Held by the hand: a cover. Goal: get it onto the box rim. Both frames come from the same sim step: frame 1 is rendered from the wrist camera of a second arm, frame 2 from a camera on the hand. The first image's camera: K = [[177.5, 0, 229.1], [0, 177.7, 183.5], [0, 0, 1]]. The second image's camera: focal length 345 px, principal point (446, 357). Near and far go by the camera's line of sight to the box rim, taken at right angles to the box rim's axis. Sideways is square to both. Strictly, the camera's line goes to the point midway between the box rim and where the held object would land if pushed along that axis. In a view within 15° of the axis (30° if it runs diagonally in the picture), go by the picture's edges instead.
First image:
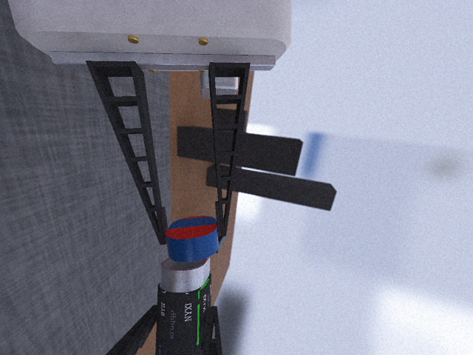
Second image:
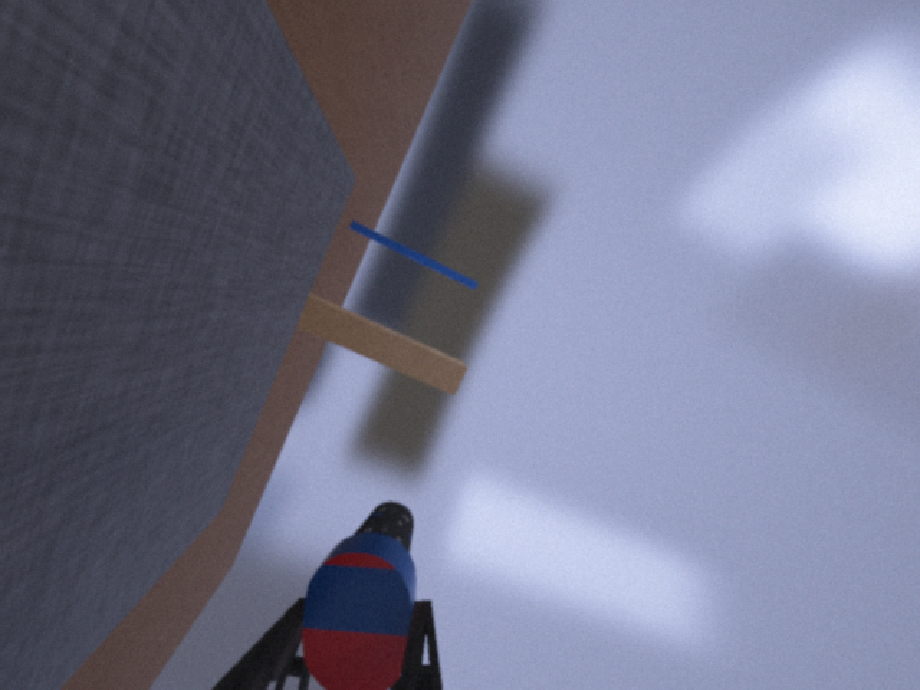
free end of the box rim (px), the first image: (187, 259)
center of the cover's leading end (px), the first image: (194, 245)
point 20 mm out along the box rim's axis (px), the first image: (187, 231)
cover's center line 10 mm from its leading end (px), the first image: (193, 232)
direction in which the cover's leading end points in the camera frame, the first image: [0.07, 0.99, 0.14]
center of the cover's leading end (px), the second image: (369, 595)
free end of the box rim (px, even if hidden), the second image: (358, 601)
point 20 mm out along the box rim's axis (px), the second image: (347, 627)
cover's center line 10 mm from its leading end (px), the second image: (361, 613)
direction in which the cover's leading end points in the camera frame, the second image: [0.05, 0.06, 1.00]
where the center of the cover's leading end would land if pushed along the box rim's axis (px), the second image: (372, 586)
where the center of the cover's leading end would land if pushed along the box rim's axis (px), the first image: (194, 256)

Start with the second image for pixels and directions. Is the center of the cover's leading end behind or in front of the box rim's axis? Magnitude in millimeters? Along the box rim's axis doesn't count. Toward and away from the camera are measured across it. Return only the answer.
6.9 mm in front

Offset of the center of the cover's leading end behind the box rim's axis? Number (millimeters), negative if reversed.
-6.9

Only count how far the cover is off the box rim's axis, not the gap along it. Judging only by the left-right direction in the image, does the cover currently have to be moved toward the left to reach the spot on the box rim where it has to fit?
Yes

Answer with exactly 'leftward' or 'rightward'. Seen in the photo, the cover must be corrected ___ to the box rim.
leftward

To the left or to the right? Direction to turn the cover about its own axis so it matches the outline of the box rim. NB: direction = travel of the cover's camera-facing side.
right

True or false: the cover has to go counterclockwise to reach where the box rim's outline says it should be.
False.

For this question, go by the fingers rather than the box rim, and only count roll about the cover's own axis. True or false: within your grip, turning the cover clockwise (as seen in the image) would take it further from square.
True

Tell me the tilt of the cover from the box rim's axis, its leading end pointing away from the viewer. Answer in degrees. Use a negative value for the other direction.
-12.8

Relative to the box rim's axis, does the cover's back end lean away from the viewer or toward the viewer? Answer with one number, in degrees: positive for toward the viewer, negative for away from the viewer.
-12.8

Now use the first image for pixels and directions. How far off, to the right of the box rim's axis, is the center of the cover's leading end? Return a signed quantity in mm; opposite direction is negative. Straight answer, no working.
5.4

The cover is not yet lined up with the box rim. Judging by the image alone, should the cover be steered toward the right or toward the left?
Toward the left
